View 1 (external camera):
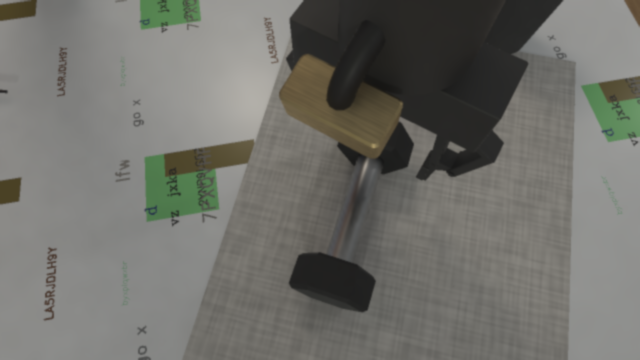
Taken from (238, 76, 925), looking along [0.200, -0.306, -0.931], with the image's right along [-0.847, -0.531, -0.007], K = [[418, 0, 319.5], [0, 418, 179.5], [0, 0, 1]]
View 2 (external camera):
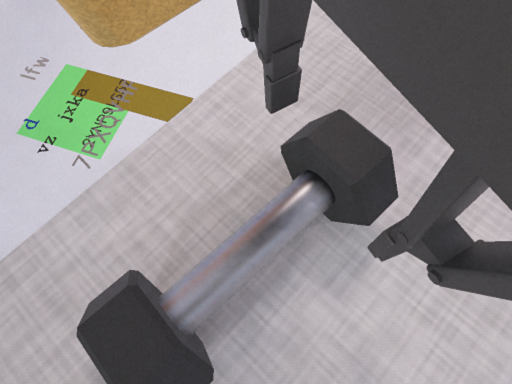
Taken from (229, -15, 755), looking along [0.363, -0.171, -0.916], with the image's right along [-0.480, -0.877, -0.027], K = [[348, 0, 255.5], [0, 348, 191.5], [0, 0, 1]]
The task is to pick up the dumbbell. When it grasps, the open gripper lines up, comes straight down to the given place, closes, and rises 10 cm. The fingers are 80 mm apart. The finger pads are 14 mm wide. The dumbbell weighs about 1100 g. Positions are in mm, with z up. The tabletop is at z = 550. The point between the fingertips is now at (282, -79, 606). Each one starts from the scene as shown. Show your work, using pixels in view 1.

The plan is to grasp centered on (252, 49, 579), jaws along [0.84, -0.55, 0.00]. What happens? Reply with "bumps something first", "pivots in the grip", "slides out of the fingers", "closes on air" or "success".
Open fingertips: (306, 257) and (348, 352)
Their height above the table: 29 mm
Way in: a finger hits the dumbbell at (305, 254).
Answer: bumps something first

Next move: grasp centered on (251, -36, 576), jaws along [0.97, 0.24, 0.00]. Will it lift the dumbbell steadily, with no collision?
Open fingertips: (335, 204) and (424, 232)
Their height above the table: 26 mm
Way in: clear.
The fingers overlap it by 15 mm from their tips.
Width at the pads: 23 mm
Once gripped, the pads press on it head-on.
Weight: about 1100 g
Center of mass: (355, 209), 1 mm horizontally from the middle of where it's gripped
The pads can hold that.
Answer: Yes
